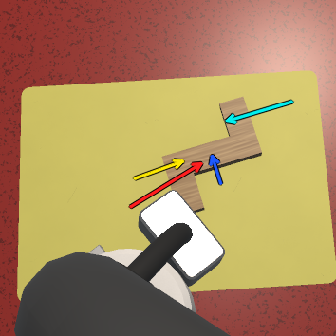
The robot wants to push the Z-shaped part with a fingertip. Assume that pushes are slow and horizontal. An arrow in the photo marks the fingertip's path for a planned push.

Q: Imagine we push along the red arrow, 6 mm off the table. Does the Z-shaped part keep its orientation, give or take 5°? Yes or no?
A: Yes

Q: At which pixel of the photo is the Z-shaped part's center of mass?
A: (212, 156)

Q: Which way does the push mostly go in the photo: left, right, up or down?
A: right

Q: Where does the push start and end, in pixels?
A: From (130, 206) to (201, 163)
